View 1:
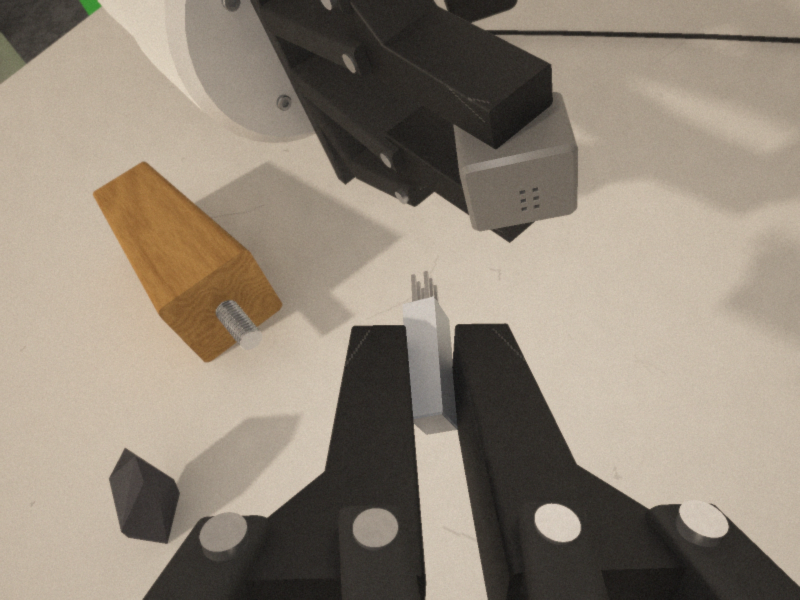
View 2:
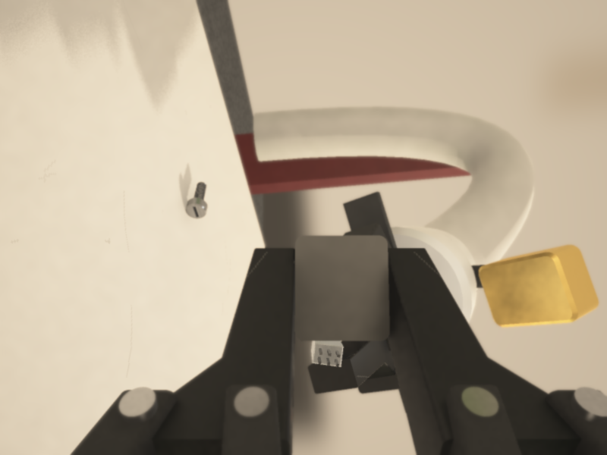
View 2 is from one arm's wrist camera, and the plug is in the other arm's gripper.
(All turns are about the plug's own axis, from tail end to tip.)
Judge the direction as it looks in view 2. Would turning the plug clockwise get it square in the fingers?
no
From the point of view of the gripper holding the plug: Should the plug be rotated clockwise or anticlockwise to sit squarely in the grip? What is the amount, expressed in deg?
24° clockwise
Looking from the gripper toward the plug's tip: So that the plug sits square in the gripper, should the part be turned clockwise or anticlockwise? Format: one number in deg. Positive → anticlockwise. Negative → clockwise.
-24
